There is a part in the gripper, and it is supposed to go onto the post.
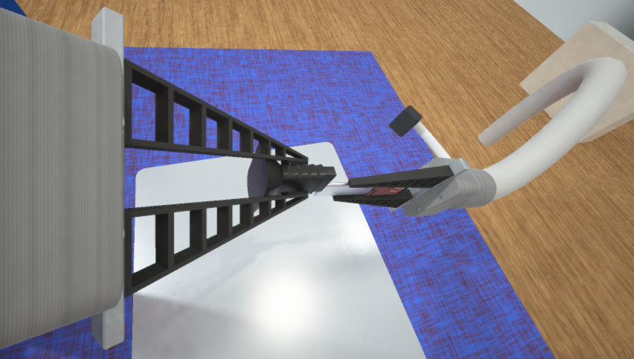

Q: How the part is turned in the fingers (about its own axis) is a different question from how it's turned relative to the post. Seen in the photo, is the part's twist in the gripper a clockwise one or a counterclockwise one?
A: It's a counterclockwise twist.
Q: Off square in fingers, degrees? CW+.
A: -30°
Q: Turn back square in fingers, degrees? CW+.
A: +30°
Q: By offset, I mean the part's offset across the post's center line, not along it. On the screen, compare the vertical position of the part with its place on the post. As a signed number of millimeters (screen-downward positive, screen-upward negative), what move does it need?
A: +8.9 mm
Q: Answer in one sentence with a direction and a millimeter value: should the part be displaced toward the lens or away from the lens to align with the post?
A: It should be displaced 27.4 mm away from the lens.
